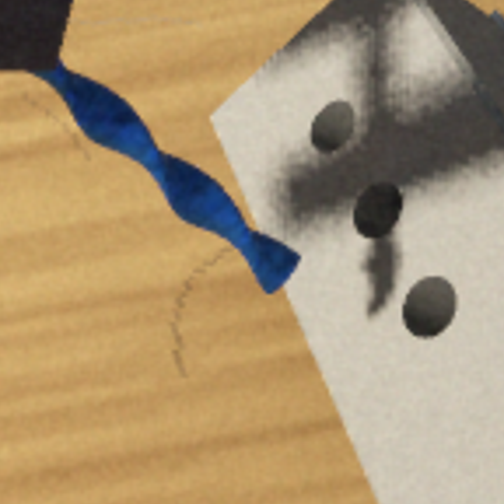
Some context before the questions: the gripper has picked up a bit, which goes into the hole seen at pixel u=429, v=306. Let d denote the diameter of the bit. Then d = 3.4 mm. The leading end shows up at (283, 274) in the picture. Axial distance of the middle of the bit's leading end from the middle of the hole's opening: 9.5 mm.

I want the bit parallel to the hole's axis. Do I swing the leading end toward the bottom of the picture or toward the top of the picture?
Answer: Up

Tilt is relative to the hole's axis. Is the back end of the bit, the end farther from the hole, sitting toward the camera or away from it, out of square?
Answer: Away from it

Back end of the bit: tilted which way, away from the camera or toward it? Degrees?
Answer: Away from the camera, 8°

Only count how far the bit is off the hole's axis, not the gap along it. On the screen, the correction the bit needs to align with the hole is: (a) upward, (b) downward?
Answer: (a) upward

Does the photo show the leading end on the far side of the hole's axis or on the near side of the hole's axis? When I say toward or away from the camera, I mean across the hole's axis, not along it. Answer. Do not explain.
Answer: Far side
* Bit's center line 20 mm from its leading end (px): (69, 86)
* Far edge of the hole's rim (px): (406, 294)
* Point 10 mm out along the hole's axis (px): (326, 249)
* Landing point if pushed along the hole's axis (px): (380, 326)
